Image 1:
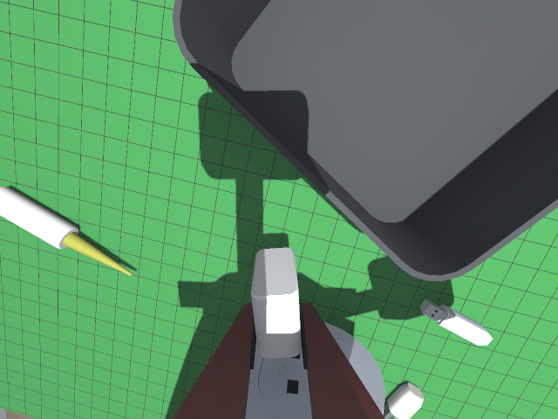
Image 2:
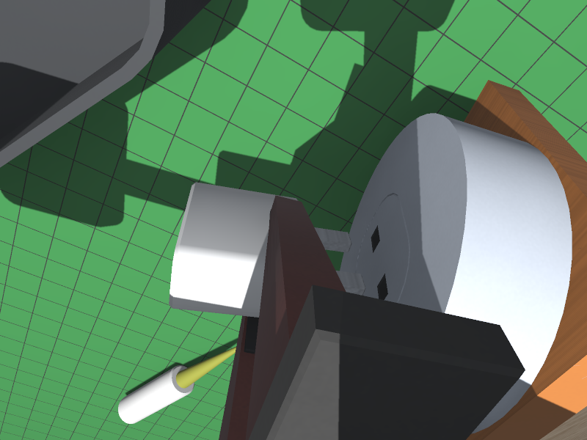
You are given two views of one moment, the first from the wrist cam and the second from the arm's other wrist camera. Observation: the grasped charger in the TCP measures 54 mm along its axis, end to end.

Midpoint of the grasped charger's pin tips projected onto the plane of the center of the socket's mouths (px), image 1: [281, 359]
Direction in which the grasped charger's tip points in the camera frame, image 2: [0.97, 0.14, 0.19]
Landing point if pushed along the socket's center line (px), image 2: [368, 266]
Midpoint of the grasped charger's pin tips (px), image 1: [281, 352]
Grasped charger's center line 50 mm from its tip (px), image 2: [194, 241]
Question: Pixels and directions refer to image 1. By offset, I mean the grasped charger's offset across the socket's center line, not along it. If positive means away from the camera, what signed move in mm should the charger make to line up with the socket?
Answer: -6 mm
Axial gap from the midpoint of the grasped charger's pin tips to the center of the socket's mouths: 4 mm
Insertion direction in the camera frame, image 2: [0.96, 0.26, 0.14]
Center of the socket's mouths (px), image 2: [378, 262]
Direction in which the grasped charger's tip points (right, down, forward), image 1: [0.07, 0.93, 0.36]
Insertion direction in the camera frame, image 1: [0.00, 0.96, 0.27]
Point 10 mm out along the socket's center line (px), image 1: [294, 352]
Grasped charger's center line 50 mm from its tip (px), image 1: [275, 274]
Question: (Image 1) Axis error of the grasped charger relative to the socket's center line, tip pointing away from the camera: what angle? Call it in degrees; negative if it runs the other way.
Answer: 6.0
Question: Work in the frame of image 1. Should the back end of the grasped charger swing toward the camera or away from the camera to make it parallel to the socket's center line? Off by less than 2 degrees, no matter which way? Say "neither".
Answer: Away
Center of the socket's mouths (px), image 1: [294, 368]
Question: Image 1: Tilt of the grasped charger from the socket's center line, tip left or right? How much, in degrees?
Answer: Right, 3.8 degrees
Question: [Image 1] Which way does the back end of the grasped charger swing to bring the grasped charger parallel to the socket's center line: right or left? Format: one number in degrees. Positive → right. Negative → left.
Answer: 3.8
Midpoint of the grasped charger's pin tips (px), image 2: [355, 262]
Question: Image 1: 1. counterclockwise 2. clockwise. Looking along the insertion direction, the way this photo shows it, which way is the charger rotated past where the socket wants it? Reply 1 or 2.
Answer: 1
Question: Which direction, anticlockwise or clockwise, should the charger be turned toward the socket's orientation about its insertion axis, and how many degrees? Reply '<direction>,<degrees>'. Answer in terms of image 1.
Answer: clockwise,6.5
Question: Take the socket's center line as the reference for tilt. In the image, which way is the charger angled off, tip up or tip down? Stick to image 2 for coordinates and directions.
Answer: Tip up
